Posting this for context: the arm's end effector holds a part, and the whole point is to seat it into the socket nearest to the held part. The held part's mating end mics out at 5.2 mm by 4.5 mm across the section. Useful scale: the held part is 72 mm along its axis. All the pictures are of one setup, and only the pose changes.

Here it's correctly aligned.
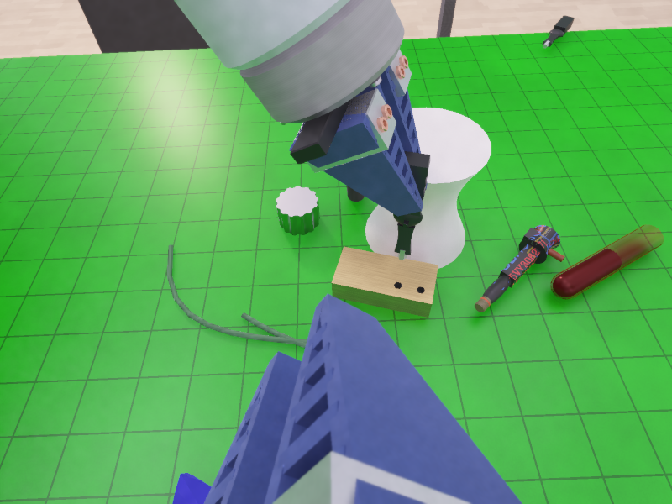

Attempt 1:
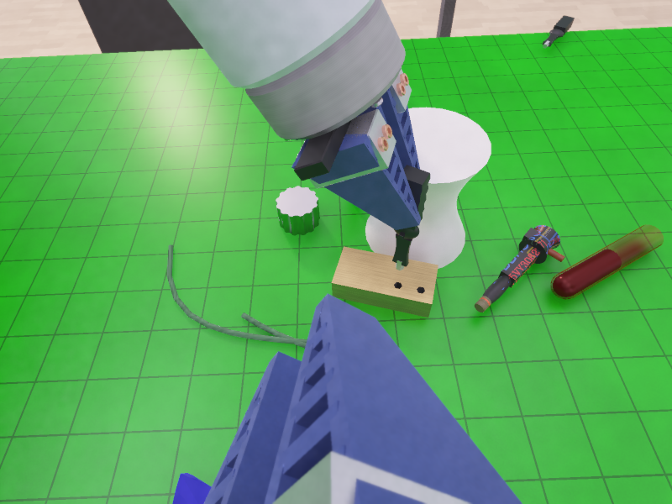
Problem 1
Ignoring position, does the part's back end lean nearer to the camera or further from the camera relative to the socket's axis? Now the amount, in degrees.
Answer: 0°
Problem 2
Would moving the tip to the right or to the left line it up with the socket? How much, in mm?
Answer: Right, 1 mm
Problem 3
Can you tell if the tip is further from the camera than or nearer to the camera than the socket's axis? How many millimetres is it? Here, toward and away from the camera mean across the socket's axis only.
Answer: Nearer, 2 mm
